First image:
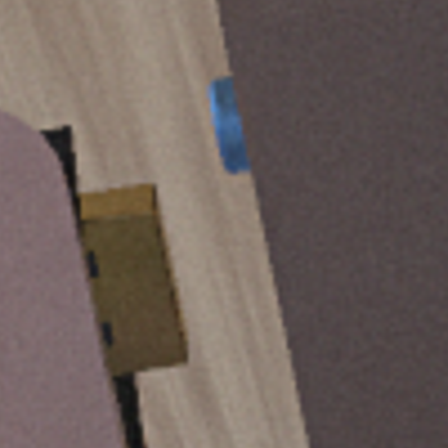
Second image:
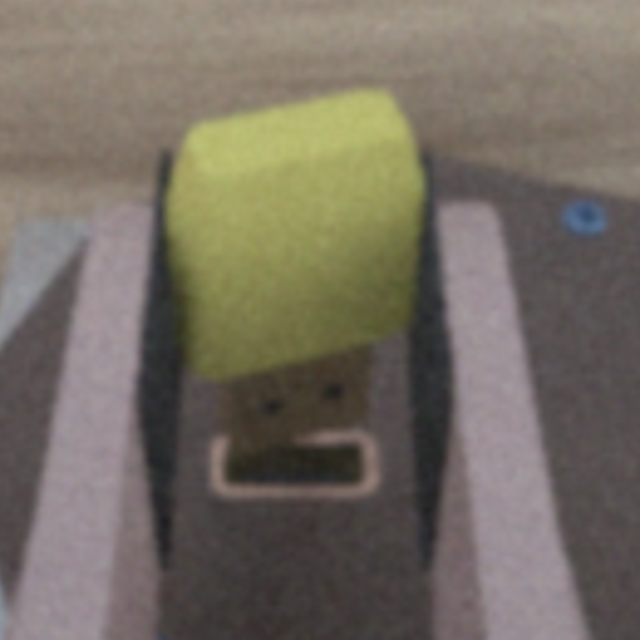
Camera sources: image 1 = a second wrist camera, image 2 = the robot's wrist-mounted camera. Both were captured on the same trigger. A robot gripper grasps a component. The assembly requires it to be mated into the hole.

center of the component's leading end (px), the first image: (172, 272)
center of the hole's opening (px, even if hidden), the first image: (284, 235)
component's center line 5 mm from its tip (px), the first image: (102, 282)
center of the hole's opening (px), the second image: (294, 464)
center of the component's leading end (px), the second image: (292, 422)
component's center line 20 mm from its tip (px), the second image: (295, 258)
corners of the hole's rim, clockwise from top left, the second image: (223, 441), (364, 441), (366, 486), (221, 486)
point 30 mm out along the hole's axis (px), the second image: (294, 221)
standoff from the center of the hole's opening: 8.1 mm
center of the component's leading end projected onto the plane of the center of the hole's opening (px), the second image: (292, 480)
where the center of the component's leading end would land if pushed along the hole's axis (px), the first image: (287, 256)
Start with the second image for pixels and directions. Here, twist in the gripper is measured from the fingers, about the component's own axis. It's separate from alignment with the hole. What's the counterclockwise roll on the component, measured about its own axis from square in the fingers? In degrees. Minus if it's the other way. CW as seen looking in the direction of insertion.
20
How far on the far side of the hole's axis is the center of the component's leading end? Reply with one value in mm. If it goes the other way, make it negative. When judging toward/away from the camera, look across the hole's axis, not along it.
-1.8
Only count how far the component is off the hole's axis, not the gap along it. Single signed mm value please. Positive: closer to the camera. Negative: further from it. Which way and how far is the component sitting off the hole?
1.8
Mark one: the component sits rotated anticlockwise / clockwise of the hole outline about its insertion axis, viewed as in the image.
anticlockwise
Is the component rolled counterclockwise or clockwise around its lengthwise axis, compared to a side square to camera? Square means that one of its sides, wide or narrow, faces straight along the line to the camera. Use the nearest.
counterclockwise
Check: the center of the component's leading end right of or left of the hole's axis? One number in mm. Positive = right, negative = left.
-0.1
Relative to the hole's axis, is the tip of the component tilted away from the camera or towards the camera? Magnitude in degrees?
1° away
